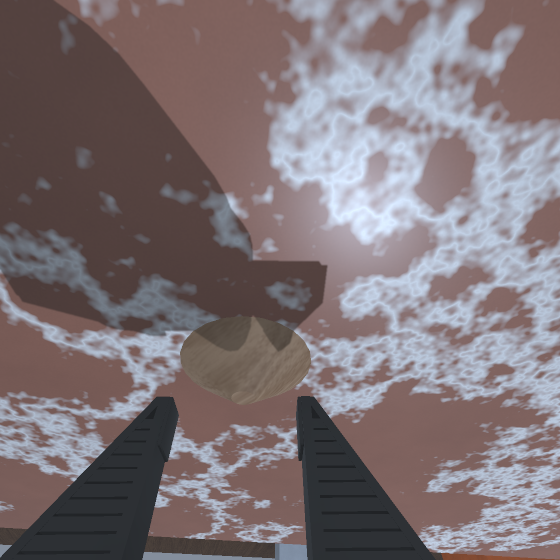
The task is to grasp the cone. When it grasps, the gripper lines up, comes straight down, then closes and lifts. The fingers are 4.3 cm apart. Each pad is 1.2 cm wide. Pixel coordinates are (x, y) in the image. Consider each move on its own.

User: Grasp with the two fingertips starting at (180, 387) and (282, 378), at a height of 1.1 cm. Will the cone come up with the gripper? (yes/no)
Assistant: no

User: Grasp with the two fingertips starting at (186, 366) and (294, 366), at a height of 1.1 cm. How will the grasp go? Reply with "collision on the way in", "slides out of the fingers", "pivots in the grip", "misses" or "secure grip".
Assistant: slides out of the fingers
